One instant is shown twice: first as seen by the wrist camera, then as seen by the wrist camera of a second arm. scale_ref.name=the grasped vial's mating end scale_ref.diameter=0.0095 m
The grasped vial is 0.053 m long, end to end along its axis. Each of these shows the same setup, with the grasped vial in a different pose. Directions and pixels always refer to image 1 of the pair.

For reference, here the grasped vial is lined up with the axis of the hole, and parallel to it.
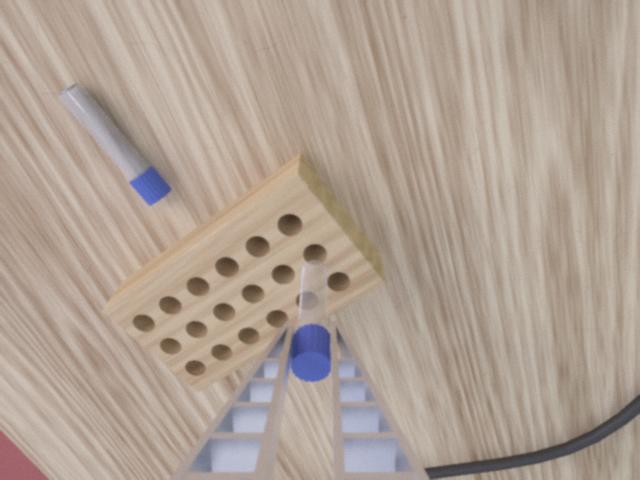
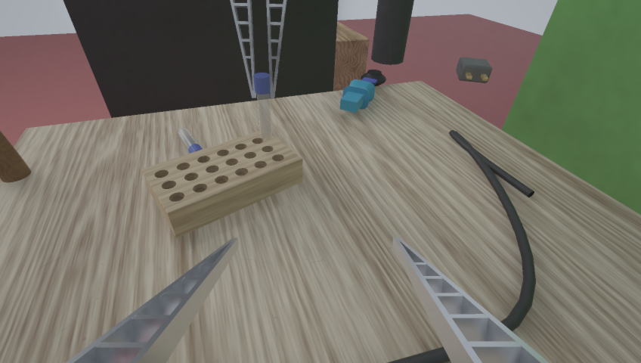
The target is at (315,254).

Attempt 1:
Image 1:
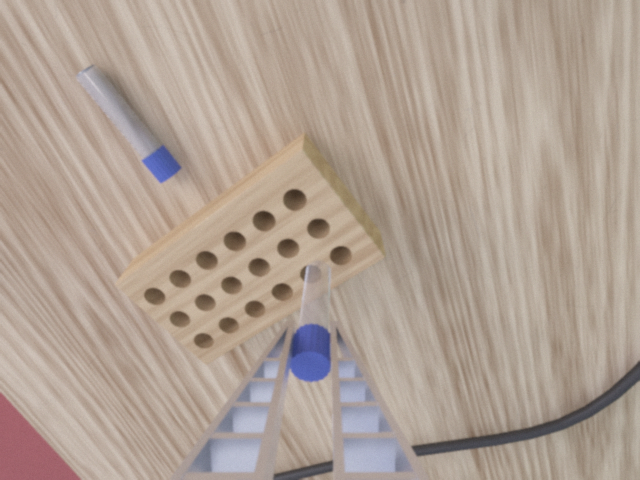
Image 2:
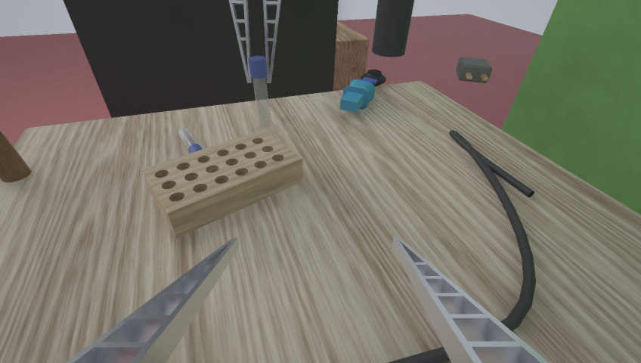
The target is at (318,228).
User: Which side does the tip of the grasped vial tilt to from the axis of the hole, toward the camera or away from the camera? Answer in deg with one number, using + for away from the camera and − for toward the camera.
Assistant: 0

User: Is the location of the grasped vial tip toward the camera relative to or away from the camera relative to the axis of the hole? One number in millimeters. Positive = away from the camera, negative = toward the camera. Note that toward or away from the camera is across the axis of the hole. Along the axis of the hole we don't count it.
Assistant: 4.9

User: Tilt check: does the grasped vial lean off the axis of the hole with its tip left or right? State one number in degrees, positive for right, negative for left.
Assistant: 2
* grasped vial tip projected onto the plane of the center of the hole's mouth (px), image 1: (319,238)

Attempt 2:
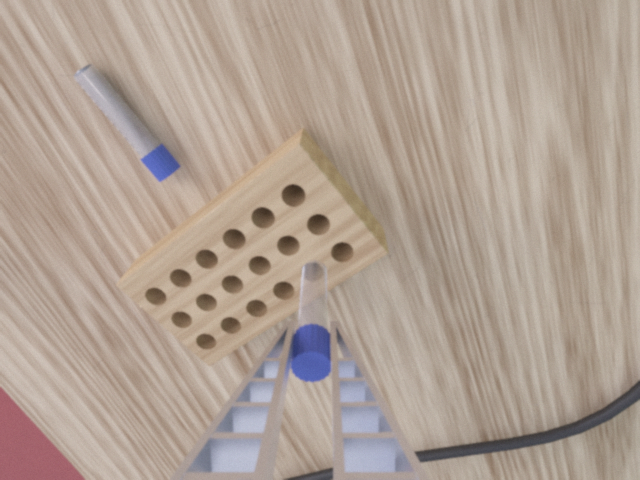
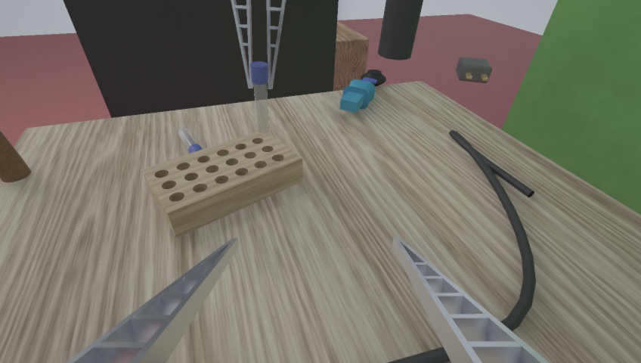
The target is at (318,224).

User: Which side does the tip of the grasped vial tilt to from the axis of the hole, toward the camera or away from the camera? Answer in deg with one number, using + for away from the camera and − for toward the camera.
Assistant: -1

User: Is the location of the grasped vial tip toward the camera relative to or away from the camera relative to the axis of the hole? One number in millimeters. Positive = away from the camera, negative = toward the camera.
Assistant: 8.4

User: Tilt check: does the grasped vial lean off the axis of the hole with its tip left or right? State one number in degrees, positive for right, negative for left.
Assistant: -1
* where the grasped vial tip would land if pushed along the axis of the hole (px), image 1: (316,242)

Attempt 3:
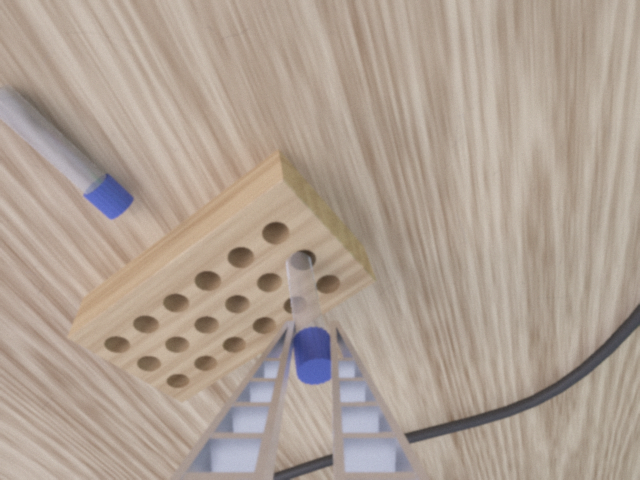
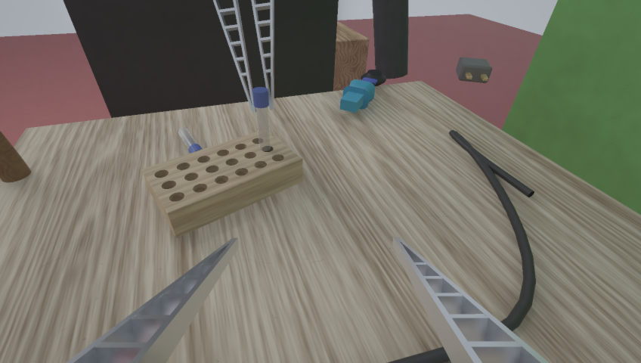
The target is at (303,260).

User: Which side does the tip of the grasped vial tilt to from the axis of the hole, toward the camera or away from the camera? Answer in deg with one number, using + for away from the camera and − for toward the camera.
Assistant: 0

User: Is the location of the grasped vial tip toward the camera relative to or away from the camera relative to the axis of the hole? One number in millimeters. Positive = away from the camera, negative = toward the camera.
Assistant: -0.3

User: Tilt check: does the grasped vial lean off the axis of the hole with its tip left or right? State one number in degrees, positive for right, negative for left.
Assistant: 0
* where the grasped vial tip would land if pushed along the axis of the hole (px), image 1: (298,260)
